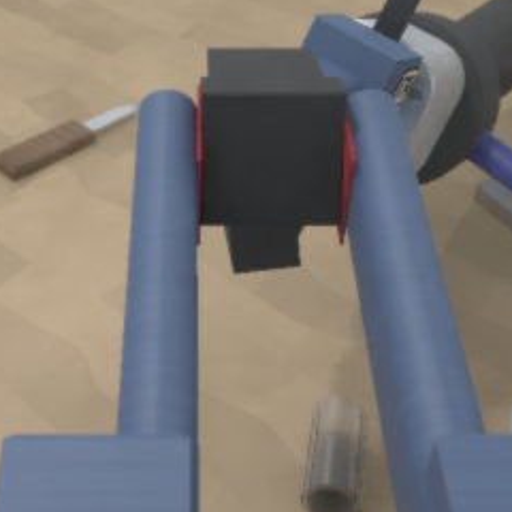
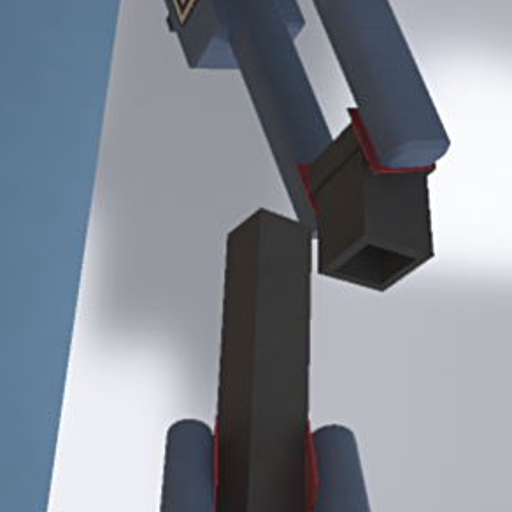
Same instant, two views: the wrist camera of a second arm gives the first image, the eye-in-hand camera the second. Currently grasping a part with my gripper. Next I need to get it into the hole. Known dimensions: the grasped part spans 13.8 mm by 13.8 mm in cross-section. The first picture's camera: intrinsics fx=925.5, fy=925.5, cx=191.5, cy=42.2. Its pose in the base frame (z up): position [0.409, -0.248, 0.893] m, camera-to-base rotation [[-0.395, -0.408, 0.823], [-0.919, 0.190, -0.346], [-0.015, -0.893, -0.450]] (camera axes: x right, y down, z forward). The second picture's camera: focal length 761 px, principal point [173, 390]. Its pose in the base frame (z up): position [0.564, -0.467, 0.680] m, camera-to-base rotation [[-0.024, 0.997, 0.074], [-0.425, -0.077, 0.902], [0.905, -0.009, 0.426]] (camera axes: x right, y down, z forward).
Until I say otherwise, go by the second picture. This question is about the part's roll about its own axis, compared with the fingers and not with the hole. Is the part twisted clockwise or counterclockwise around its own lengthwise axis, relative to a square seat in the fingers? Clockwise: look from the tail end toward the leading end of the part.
clockwise
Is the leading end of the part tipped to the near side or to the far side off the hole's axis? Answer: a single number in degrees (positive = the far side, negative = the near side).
-2.9
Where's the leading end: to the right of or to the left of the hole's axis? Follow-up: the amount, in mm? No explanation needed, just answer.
left, 24 mm
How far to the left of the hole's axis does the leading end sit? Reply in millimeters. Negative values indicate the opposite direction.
24
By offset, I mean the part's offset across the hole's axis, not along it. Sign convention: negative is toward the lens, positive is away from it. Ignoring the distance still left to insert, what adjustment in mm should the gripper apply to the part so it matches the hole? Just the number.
18
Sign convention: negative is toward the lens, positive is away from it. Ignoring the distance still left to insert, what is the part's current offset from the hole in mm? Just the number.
-18
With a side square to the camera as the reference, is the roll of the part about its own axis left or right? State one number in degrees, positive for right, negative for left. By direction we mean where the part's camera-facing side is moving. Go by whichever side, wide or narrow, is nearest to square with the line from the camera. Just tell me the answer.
33.6
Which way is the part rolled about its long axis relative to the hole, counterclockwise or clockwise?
clockwise
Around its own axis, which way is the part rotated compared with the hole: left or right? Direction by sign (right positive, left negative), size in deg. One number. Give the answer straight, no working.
5.5
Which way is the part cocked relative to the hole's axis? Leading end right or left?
right
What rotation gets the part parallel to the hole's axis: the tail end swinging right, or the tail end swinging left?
right
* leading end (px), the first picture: [264, 239]
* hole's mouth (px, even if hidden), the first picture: [257, 97]
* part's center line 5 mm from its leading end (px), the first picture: [261, 228]
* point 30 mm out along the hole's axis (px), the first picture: [248, 56]
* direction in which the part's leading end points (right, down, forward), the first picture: [0.06, 0.25, -0.97]
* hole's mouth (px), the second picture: [374, 265]
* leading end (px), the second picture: [269, 230]
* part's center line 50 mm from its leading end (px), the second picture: [260, 445]
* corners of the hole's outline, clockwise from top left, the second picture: [333, 271], [367, 243], [417, 258], [380, 285]
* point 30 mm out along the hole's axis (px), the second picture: [380, 379]
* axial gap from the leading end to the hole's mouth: 1 mm
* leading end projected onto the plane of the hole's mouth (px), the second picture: [269, 228]
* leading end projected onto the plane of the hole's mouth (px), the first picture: [264, 240]
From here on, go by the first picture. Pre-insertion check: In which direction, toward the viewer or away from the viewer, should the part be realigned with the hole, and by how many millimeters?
Toward the viewer, 30 mm
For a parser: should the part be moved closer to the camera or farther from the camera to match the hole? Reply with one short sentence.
It should be moved closer to the camera.
